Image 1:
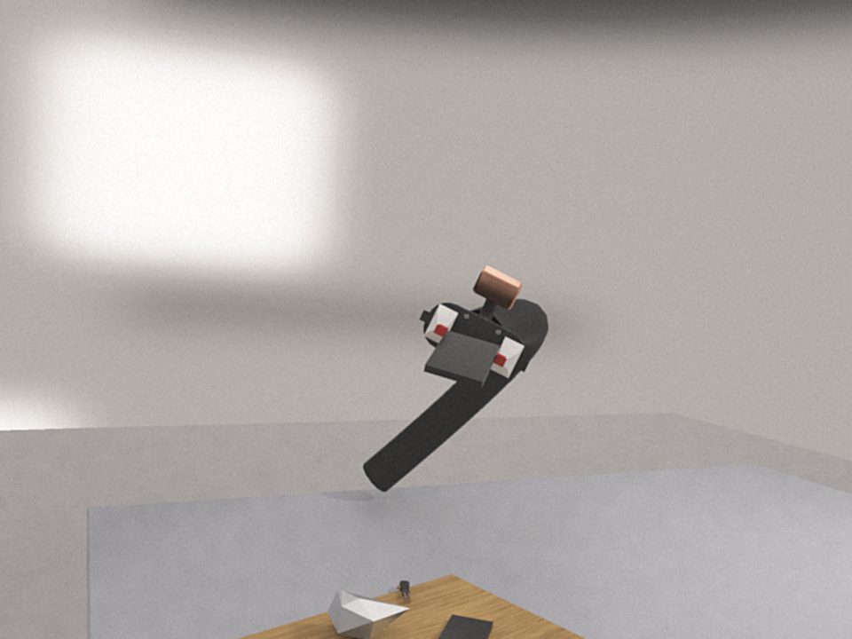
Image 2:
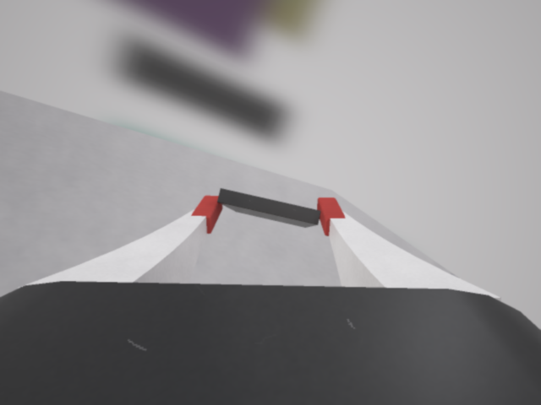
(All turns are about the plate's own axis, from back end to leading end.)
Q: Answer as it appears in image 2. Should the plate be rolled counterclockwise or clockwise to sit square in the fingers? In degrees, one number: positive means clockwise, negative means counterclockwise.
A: -12
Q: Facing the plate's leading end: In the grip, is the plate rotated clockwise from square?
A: no
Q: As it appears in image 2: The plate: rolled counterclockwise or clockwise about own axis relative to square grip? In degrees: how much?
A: clockwise, 12 degrees
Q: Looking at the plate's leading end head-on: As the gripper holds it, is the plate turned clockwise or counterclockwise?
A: counterclockwise
